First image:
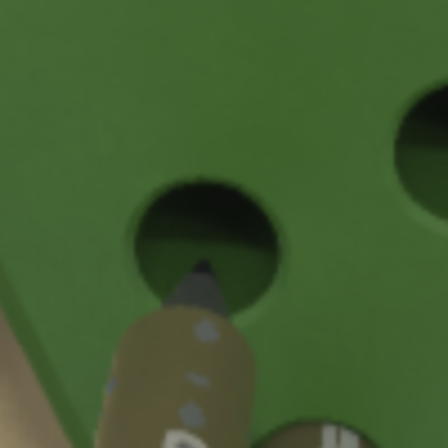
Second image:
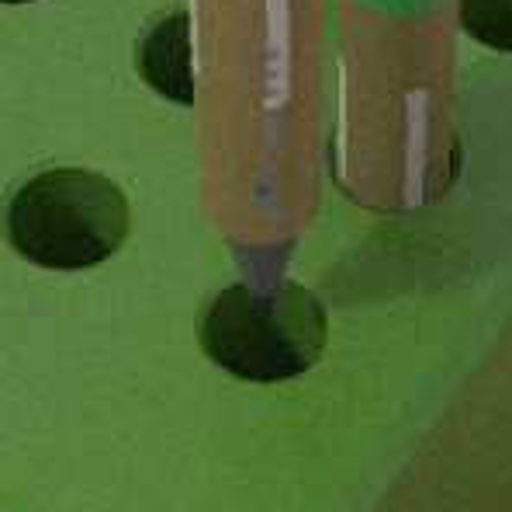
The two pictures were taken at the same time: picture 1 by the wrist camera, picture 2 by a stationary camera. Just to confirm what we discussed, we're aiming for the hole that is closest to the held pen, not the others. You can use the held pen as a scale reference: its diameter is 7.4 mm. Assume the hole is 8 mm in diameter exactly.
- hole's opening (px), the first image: (206, 255)
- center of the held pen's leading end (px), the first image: (204, 266)
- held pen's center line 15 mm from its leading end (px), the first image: (182, 387)
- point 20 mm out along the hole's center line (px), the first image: (175, 417)
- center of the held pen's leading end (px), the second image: (263, 310)
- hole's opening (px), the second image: (265, 323)
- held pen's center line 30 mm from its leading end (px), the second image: (256, 23)
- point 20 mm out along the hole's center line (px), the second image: (260, 145)
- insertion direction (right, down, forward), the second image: [-0.05, 0.51, 0.86]
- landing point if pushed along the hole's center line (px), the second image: (264, 324)
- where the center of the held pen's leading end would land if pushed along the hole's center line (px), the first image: (206, 253)
